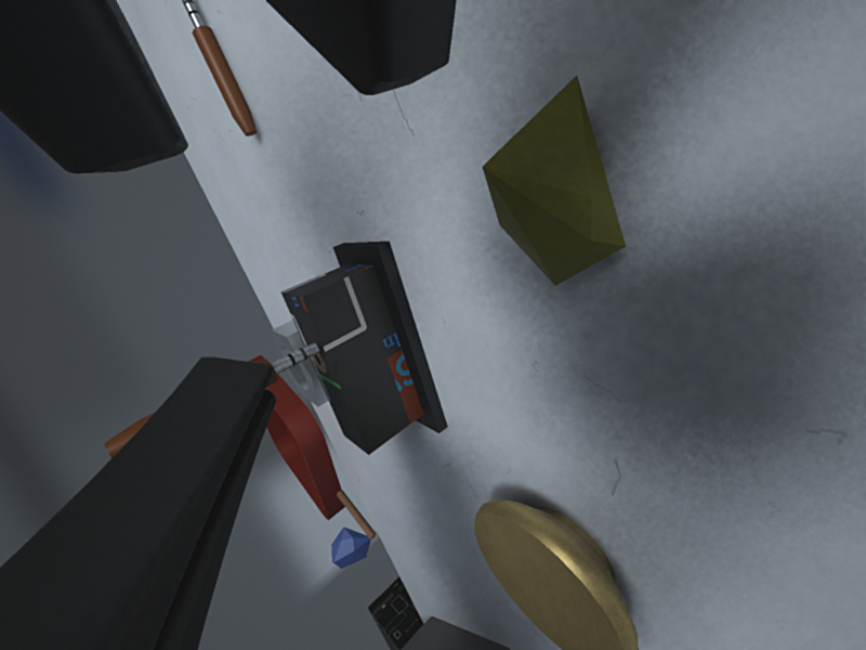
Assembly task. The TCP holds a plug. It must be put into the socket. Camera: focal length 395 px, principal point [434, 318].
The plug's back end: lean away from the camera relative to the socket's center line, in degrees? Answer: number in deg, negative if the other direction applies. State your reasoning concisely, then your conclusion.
Leading end at [317, 346]
50 mm back along its center line: [113, 450]
If it were straight, that would be at [116, 452]
The difference has a component of 1.7 px toward the camera
At about 0.96 px/mm, that's 1.7 / 0.96 = 1.8 mm
Its back end leans asin(1.8 / 50) = 2° that way, so its leading end points away from the camera
So: -2

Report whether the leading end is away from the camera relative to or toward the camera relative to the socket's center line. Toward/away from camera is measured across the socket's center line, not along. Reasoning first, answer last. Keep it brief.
Leading end at [317, 346], socket at [317, 359]
Gap along the axis ≈ 1.3 mm
Pushed straight in, it lands at [321, 344]
Its miss has a component of 10.5 px toward the camera
Scale that way ≈ 0.92 px/mm
Offset = 10.5 / 0.92 = 11.4 mm
So: toward

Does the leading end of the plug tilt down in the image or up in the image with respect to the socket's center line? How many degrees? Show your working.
Leading end at [317, 346]
50 mm back along its center line: [113, 450]
If it were straight, that would be at [116, 452]
The difference has a component of 3.2 px up in the image
At about 4.59 px/mm, that's 3.2 / 4.59 = 0.7 mm
Its back end leans asin(0.7 / 50) = 1° that way, so its leading end points down in the image
So: down, 1 degree

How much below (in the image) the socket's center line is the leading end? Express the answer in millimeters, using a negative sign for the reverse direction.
-3.4
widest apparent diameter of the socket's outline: 13 px
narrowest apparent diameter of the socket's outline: 3 px
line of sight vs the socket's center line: 75 degrees
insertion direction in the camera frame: [0.73, -0.43, 0.53]
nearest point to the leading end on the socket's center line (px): [314, 361]
